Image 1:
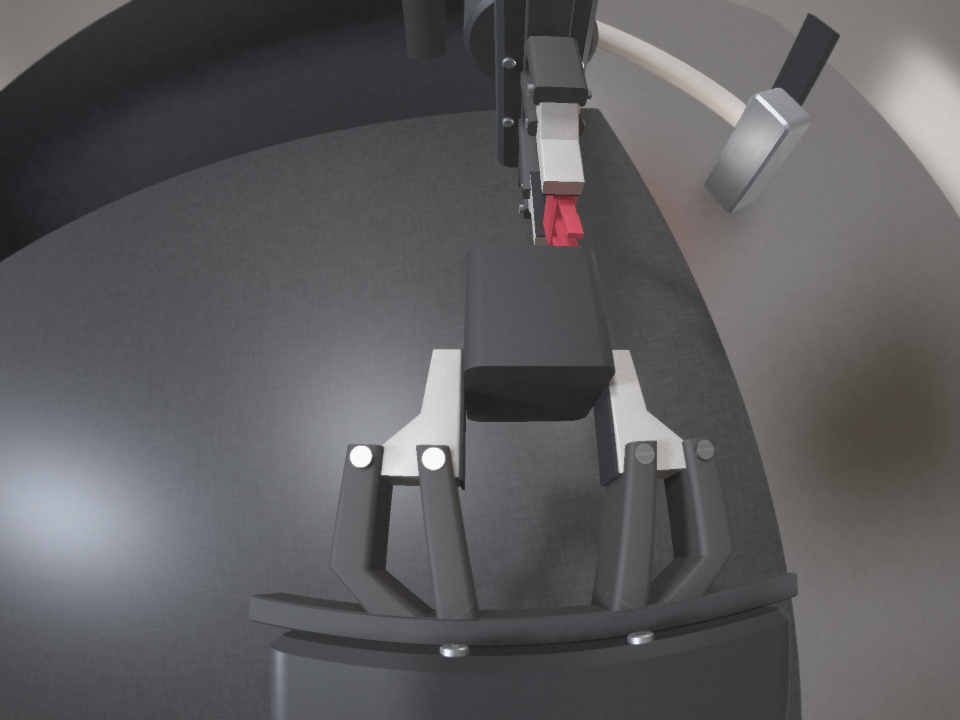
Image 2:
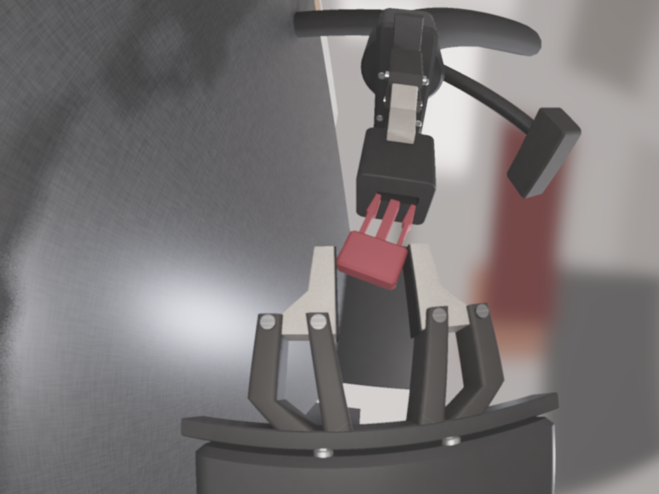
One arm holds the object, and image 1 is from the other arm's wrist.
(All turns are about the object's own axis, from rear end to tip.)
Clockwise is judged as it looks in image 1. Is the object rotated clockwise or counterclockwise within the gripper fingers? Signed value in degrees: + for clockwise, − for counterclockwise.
4
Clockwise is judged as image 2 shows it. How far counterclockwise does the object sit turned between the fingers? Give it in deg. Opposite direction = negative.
4
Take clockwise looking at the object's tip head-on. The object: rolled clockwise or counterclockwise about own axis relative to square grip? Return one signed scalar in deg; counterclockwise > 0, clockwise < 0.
-4
